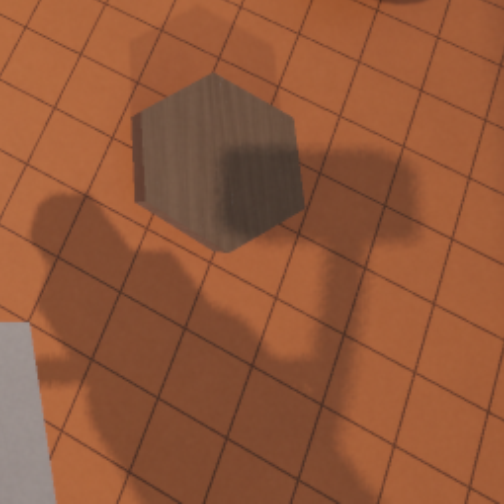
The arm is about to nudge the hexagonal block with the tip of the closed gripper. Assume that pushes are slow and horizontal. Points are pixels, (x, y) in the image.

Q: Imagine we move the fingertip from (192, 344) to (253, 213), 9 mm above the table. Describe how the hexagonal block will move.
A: It slides, and turns counterclockwise by about 20° (seen from above).
